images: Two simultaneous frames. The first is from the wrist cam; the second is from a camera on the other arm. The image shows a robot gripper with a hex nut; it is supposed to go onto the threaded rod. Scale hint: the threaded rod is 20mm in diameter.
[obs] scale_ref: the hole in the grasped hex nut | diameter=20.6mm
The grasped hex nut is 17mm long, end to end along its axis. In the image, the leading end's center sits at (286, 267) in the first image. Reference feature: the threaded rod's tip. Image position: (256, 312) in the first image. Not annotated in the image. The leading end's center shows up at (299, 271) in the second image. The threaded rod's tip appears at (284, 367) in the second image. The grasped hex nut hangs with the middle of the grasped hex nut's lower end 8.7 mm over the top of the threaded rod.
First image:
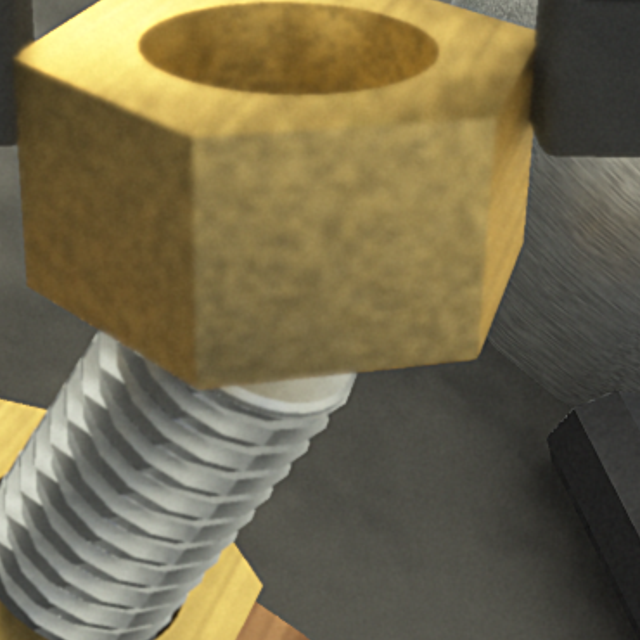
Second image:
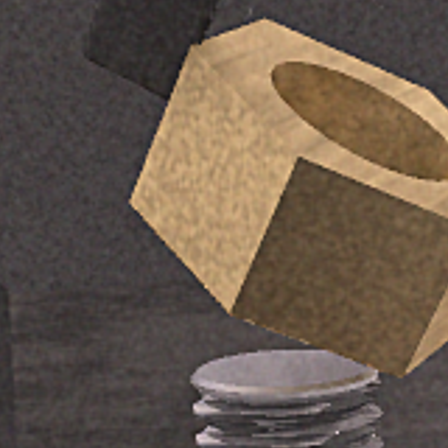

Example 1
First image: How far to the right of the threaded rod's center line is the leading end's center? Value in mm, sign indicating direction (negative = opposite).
-0.2

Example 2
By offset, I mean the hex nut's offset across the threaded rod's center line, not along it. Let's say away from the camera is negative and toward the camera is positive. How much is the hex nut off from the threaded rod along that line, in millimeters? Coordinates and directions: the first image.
+5.1 mm

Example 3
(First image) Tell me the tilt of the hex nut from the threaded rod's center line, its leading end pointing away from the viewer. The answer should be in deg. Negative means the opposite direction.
-3

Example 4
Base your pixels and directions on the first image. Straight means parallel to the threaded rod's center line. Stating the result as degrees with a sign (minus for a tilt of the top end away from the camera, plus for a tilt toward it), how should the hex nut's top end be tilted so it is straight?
+3°
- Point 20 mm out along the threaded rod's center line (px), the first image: (387, 131)
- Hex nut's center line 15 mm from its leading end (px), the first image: (289, 72)
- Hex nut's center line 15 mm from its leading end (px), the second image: (359, 139)
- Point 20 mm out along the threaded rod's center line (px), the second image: (269, 160)
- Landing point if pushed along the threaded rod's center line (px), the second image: (305, 357)
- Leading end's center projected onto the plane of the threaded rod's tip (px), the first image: (231, 343)

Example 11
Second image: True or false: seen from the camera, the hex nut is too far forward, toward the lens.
False

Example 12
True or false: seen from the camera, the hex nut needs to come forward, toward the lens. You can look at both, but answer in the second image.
True
